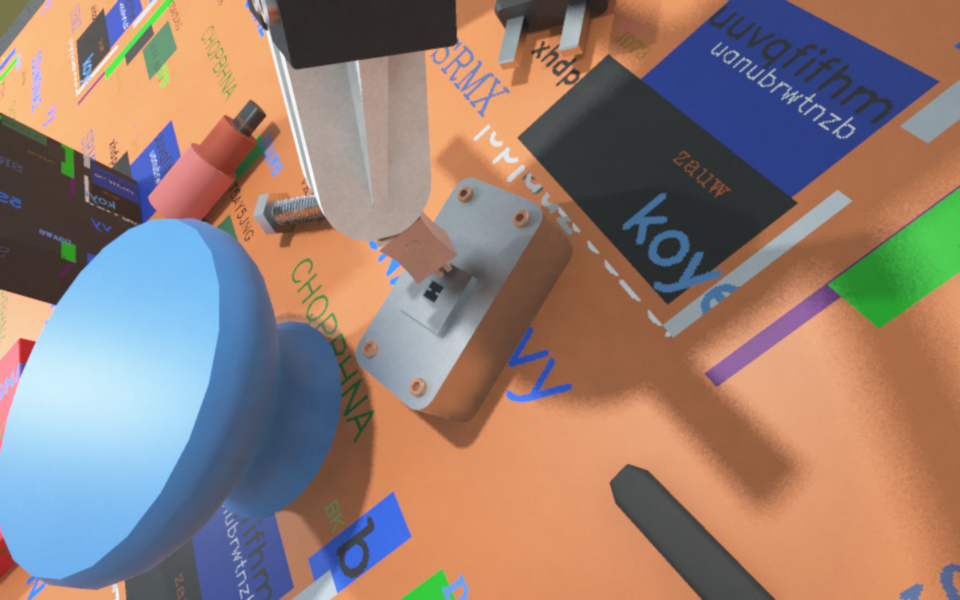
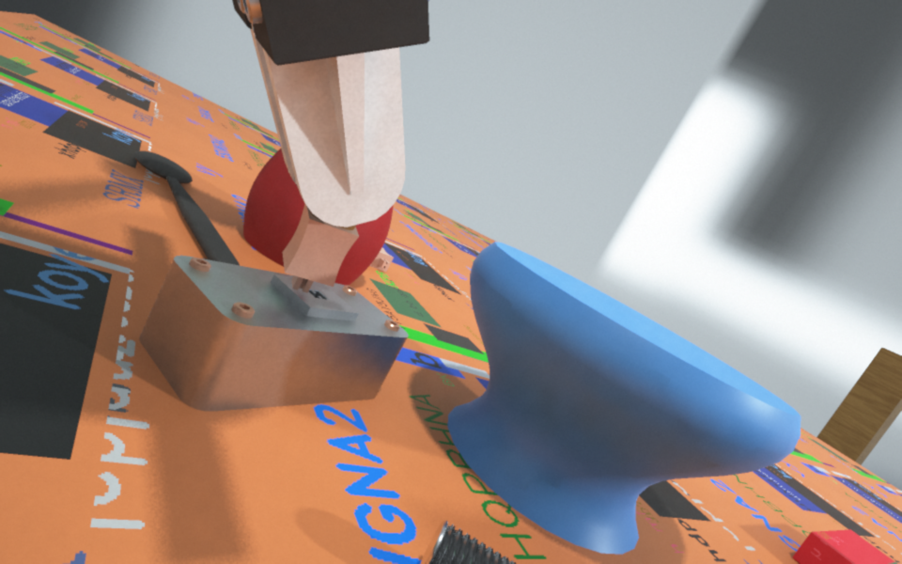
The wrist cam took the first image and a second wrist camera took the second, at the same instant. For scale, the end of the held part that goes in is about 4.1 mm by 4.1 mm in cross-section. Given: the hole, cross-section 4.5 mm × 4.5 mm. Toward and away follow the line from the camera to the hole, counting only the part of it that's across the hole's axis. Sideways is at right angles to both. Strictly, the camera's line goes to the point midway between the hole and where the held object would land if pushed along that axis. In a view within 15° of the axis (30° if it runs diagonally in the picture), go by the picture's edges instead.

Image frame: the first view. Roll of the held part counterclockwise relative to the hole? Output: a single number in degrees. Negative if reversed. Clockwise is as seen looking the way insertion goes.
-25.4
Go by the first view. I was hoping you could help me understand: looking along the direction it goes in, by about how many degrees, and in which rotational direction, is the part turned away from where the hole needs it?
25.4° clockwise
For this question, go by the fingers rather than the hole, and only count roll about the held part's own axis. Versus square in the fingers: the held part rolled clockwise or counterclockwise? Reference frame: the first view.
Clockwise
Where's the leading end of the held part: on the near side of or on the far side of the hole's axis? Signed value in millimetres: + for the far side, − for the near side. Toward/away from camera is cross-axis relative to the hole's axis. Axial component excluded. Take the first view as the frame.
-0.1
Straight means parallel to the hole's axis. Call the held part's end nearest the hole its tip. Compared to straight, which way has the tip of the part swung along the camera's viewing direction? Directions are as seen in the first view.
Toward the camera
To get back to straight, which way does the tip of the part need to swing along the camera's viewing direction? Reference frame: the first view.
Away from the camera
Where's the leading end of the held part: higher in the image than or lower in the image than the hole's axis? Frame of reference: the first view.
Higher
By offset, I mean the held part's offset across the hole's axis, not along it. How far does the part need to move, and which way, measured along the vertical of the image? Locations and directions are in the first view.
6.5 mm toward the bottom
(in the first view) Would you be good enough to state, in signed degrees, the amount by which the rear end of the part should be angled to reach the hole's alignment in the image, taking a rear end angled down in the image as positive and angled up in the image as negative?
+7.5°
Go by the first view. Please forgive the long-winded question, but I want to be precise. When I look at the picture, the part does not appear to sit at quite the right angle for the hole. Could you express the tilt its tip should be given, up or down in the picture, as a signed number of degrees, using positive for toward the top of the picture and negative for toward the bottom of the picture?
+7.5°
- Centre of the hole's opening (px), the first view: (432, 291)
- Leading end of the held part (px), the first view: (444, 268)
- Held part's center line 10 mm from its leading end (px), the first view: (421, 247)
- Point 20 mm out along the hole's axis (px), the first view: (384, 262)
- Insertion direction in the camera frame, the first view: [0.50, 0.33, 0.80]
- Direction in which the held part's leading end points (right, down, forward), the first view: [0.51, 0.49, 0.71]
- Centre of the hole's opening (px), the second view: (317, 294)
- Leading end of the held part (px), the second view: (299, 286)
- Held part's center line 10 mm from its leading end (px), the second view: (314, 254)
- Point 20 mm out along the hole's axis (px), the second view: (350, 227)
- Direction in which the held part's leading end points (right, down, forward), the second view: [-0.48, 0.80, 0.35]
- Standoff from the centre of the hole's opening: 1.1 mm
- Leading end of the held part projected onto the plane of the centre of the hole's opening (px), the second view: (297, 290)
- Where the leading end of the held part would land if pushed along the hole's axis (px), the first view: (446, 270)
